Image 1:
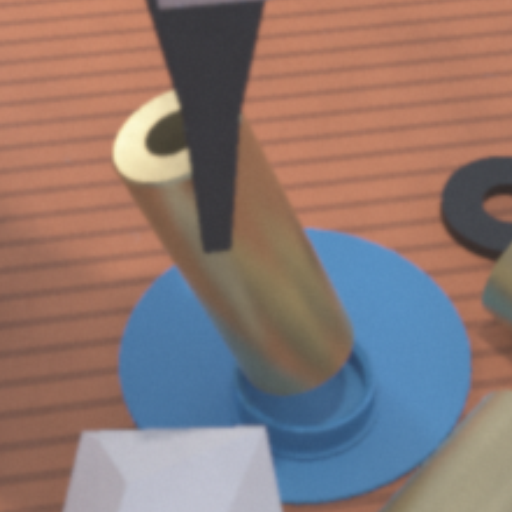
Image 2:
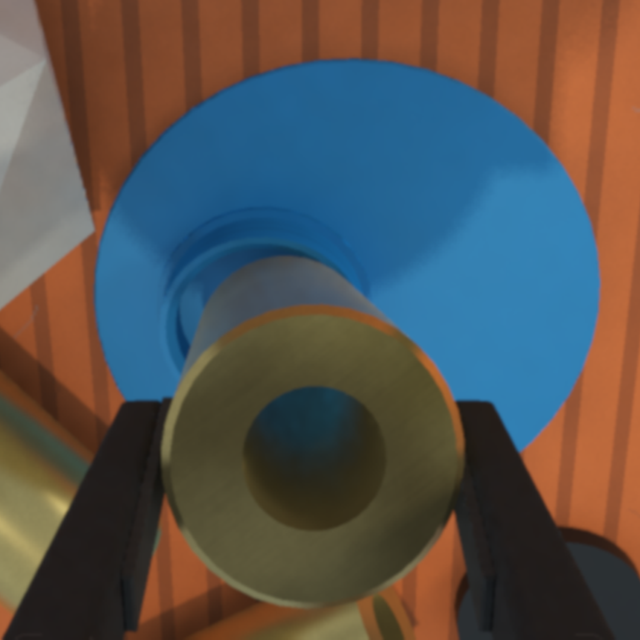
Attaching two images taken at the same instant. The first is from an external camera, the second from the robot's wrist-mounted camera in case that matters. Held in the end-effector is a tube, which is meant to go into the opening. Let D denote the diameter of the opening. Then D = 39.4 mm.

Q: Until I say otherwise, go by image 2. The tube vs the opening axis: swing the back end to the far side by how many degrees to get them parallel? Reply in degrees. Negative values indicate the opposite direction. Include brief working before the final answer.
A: If it were straight, the tube would be seen about 29° from end-on
It's seen about 9° from end-on
Its back end leans 29 - 9 = 20° to the near side, so its tip points to the far side
Answer: 20
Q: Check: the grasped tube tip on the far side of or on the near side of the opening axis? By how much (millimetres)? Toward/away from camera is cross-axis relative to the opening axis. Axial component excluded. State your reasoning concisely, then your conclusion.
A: Image 2: tip at x=285, y=344, opening at x=262, y=332
Image 1: tip at x=297, y=346, opening at x=304, y=373
Let g be the gap along the axis, d the offset away from image 2's camera, and s the offset to the right in image 2
s ≈ 5.0 mm
In image 2 it looks 2.1 mm out along the axis: 0.47 g + 0.88 d - 0.02 s = 2.1
In image 1 it looks 8.7 mm out along the axis: 0.62 g + 0.1 d + 0.78 s = 8.7
Solving: g = 8.0 mm, d = -1.8 mm
Answer: 1.8 mm to the near side
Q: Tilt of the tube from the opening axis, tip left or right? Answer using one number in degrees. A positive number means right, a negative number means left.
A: -2
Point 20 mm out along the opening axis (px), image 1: x=305, y=333
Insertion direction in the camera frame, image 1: [-0.01, 0.65, 0.76]
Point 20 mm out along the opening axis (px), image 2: x=259, y=379
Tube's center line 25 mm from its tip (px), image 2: x=290, y=363
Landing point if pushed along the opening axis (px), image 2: x=285, y=326
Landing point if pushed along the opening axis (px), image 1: x=297, y=362
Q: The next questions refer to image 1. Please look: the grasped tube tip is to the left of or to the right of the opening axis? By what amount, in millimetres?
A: 2.4 mm left
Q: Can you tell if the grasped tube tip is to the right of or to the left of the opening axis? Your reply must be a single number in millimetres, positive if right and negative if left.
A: -2.4
